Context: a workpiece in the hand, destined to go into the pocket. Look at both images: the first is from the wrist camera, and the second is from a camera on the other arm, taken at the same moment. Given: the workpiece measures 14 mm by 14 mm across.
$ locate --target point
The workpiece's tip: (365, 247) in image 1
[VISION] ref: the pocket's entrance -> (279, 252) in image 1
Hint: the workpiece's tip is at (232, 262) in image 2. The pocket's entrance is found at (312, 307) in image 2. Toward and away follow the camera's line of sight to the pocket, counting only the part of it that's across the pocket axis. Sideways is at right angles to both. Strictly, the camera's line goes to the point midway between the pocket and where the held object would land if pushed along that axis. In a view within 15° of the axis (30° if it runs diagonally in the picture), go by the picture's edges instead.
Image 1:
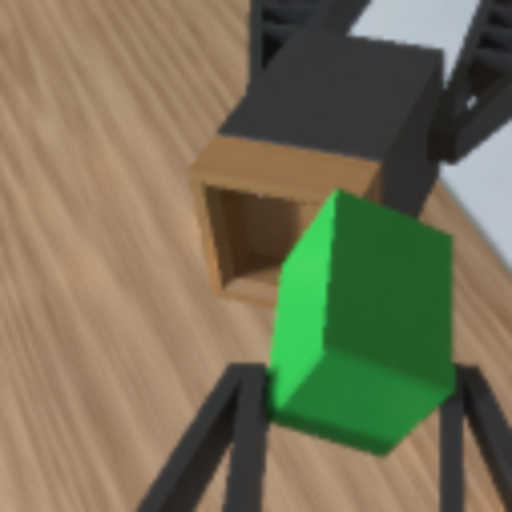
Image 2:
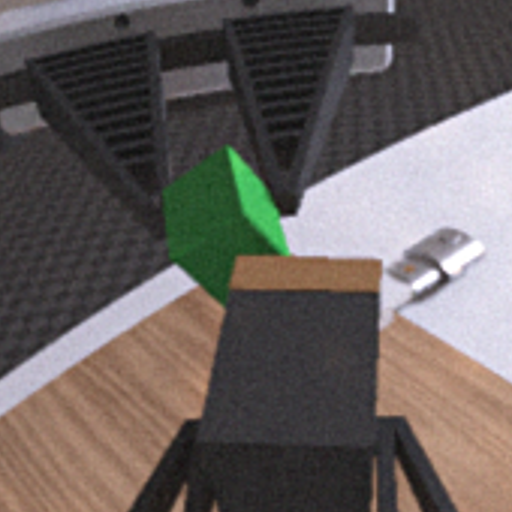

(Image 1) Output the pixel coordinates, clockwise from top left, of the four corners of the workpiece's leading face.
(339, 188), (446, 232), (389, 299), (288, 262)

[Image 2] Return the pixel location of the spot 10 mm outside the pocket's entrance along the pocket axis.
(317, 266)

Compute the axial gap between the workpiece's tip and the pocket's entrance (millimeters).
3.0 mm

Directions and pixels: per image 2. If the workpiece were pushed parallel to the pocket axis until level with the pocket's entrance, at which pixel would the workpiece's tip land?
(229, 274)

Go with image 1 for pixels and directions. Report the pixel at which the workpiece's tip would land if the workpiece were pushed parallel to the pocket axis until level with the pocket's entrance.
(374, 230)

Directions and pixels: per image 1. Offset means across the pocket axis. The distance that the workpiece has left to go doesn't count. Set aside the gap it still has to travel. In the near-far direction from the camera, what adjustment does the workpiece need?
Move it farther from the camera.

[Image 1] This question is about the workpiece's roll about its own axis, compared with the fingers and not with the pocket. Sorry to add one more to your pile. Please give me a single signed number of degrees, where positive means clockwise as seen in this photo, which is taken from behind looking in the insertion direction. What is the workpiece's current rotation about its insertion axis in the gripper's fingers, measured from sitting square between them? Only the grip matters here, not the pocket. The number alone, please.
29.8

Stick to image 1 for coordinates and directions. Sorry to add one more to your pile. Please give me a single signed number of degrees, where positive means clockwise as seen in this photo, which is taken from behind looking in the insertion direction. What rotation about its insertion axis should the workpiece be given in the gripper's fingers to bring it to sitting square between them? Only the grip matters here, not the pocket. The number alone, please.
-29.8

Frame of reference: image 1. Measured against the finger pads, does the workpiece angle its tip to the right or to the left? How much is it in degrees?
0.0 degrees

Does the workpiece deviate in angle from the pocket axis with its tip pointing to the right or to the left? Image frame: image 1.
left

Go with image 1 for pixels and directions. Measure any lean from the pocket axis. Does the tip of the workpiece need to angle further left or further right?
Further right

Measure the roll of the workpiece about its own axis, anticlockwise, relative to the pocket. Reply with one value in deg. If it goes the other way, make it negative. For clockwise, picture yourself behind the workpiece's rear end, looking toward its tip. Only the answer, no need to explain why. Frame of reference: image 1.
-29.8

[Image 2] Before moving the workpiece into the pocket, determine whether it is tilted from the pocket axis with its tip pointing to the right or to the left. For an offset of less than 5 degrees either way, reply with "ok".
right

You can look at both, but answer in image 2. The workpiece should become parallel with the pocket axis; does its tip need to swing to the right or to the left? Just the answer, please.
left

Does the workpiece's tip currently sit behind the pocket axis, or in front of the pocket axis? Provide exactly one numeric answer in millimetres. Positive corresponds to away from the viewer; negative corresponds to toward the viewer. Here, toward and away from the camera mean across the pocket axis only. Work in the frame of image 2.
-4.2
